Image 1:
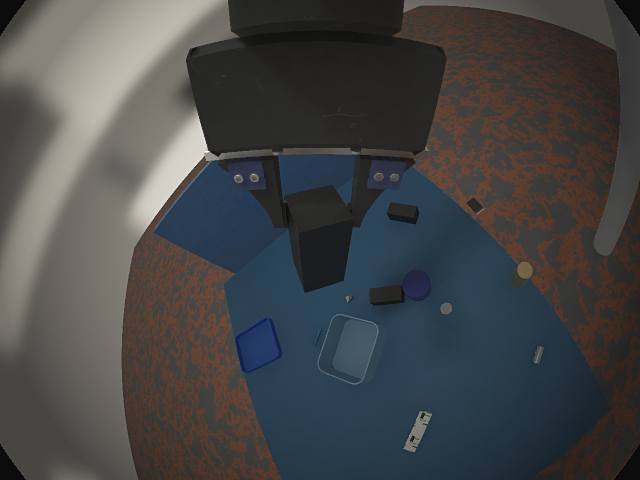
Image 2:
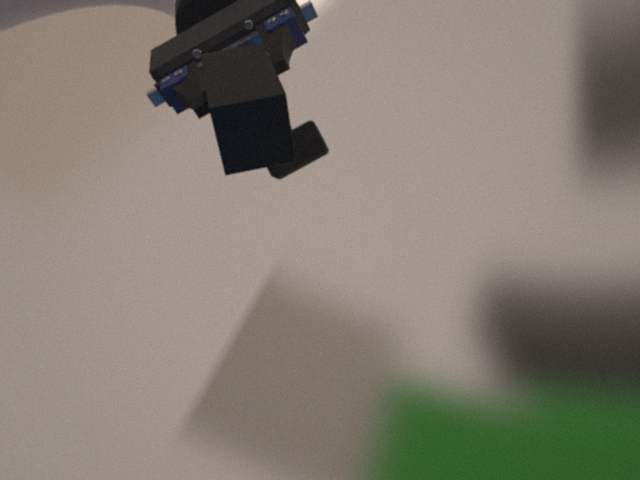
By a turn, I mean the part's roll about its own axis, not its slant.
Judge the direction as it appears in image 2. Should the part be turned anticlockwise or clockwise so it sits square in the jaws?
Anticlockwise
